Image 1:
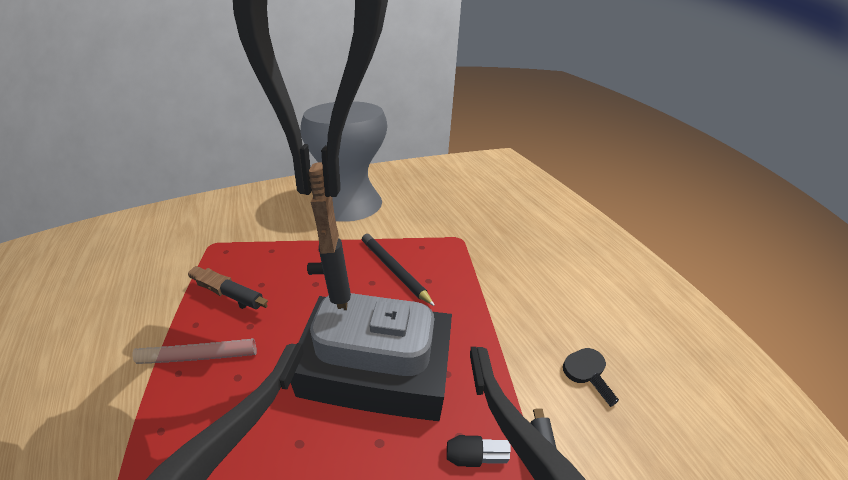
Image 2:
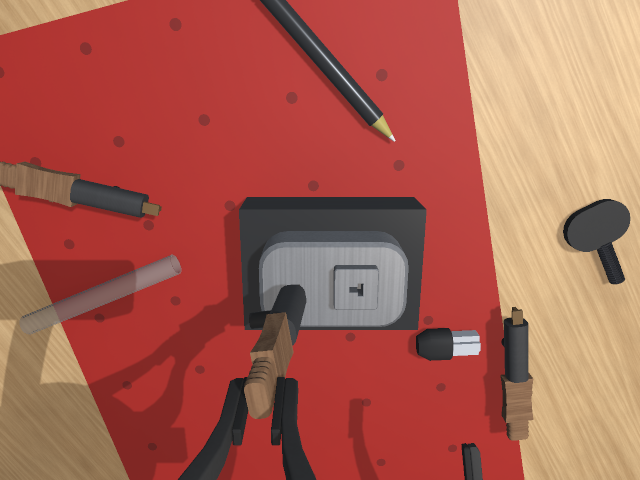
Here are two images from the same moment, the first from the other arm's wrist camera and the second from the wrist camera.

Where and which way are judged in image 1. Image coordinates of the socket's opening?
(390, 314)
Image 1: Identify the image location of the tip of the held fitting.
(342, 307)
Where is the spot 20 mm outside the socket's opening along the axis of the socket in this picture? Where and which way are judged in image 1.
(390, 287)
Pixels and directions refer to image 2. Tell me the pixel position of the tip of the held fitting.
(295, 290)
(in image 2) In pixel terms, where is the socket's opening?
(356, 290)
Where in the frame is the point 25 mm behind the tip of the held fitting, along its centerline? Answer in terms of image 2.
(286, 314)
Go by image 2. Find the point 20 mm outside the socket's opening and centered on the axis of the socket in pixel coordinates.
(360, 310)
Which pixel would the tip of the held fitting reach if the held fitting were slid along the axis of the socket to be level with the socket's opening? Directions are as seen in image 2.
(295, 290)
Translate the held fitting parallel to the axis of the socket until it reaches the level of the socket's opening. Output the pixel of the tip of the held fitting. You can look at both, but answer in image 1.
(342, 308)
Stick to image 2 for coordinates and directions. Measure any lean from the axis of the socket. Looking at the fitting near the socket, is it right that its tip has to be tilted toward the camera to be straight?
Yes
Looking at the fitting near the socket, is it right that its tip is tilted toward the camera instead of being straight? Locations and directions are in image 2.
No
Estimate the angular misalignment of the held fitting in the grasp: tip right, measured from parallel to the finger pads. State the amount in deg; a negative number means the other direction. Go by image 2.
5.0
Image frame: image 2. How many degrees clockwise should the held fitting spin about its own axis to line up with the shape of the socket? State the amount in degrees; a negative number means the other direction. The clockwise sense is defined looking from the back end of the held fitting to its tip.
9.4
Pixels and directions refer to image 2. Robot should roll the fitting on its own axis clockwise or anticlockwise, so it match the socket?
clockwise
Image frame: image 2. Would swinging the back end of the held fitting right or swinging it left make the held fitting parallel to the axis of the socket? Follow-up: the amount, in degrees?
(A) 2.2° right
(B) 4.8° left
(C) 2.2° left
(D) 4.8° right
D
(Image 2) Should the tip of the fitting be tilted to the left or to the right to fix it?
The tip should be tilted to the left.
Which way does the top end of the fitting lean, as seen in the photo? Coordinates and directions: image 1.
Left
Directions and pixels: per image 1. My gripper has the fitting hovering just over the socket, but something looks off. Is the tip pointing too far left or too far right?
Too far right.
